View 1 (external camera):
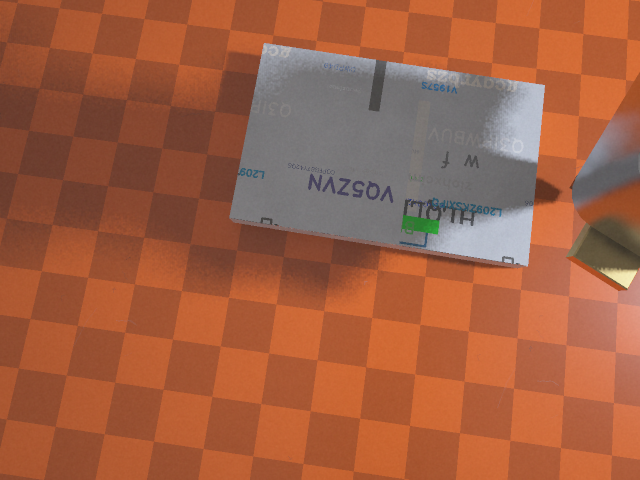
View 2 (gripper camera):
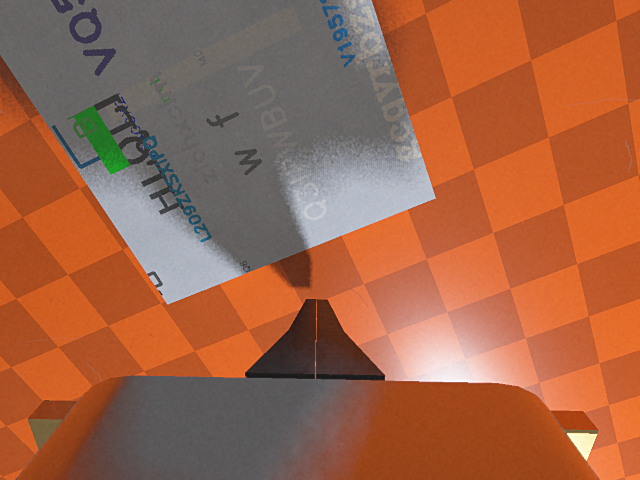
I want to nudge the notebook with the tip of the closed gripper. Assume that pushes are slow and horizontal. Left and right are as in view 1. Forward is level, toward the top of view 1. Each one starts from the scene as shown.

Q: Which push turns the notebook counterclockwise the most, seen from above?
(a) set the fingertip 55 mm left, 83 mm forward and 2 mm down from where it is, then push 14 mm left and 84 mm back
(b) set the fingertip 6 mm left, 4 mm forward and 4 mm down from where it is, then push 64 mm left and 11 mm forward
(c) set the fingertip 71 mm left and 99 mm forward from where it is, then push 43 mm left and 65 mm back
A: (c)
